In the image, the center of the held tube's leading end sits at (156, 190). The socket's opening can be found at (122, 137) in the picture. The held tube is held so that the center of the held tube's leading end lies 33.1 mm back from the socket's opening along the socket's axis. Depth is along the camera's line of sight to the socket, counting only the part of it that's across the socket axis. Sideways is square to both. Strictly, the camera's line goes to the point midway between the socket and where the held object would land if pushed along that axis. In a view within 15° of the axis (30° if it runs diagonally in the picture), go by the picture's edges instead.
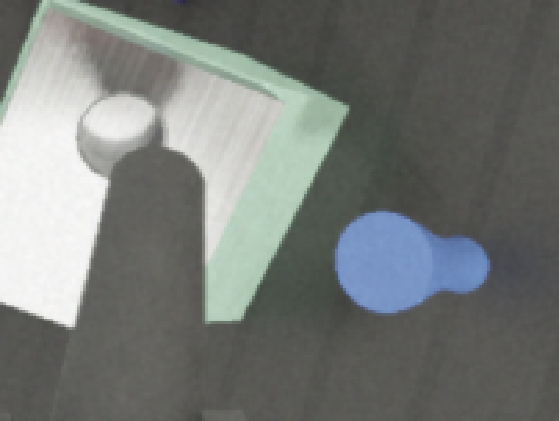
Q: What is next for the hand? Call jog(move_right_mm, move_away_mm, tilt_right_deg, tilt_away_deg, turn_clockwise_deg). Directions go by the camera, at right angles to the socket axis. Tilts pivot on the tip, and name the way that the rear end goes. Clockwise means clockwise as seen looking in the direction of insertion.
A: jog(-3.1, -2.6, 13, -5, 0)
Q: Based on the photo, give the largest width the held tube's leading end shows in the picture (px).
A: 100
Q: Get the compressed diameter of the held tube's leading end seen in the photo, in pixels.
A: 87
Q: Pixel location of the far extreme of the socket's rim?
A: (135, 175)
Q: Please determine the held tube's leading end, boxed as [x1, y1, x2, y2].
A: [107, 145, 206, 232]
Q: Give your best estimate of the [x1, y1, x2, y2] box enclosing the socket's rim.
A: [80, 96, 164, 177]
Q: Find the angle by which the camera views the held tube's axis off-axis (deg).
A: 28
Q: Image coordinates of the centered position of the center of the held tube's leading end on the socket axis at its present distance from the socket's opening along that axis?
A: (137, 183)
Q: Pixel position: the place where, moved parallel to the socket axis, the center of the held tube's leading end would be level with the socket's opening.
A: (138, 143)
